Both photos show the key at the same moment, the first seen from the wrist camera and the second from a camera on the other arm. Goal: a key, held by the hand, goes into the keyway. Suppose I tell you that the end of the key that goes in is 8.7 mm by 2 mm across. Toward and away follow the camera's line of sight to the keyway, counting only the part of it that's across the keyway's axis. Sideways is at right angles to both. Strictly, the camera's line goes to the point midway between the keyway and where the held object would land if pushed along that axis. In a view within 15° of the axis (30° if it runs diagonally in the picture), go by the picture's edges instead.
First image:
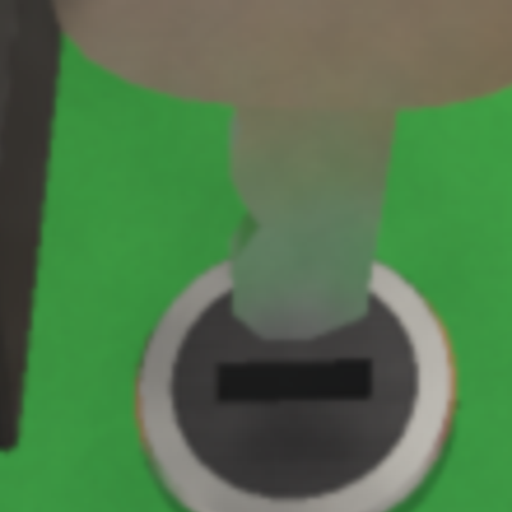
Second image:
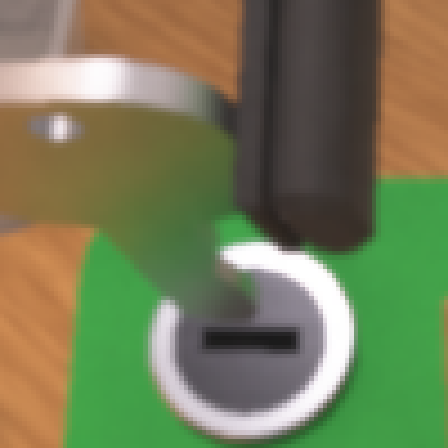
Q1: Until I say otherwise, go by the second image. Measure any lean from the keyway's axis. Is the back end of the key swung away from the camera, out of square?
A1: Yes
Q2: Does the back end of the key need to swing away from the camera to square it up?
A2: No
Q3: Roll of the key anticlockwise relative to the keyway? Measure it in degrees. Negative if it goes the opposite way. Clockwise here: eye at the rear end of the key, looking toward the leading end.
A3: 0
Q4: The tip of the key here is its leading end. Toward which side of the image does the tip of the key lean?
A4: Right
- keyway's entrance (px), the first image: (294, 381)
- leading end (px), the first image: (285, 322)
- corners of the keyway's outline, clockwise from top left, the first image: (217, 363), (373, 358), (373, 399), (216, 403)
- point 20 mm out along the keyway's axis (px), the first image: (273, 207)
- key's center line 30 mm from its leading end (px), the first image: (316, 27)
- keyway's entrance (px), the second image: (250, 339)
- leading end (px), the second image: (236, 311)
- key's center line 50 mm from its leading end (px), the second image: (33, 82)
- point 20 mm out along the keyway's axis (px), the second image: (207, 265)
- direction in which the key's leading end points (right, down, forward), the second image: [0.14, 0.33, 0.93]
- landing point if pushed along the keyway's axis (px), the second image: (252, 338)
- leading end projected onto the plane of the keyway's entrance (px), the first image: (292, 383)
